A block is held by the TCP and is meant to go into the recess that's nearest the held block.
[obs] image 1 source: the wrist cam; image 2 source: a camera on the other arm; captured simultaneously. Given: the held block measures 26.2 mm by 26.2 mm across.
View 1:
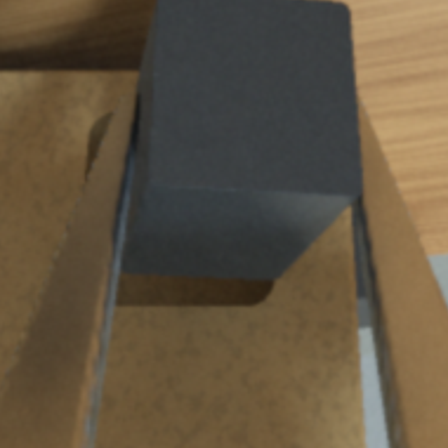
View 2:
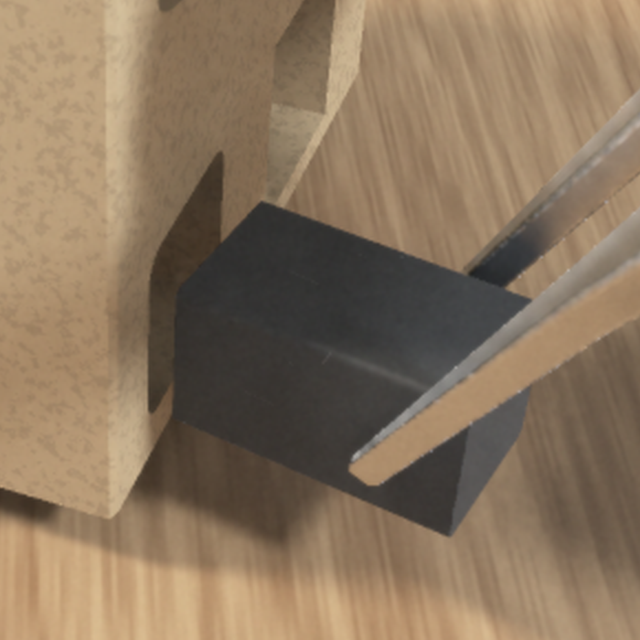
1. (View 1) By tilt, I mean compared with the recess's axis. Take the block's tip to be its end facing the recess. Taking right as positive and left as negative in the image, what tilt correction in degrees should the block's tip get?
10°
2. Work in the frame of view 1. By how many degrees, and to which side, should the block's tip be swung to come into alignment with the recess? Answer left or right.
10 degrees, right
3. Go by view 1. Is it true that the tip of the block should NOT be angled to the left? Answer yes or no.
yes
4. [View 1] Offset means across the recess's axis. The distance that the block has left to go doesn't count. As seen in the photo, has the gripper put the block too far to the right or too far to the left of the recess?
It has put it too far to the right.
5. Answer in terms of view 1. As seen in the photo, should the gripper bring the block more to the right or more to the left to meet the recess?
It should bring it more to the left.
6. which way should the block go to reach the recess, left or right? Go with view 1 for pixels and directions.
left
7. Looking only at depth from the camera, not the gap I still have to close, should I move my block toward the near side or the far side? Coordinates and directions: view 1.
Toward the far side.
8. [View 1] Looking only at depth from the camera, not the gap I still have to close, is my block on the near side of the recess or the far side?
It's on the near side.
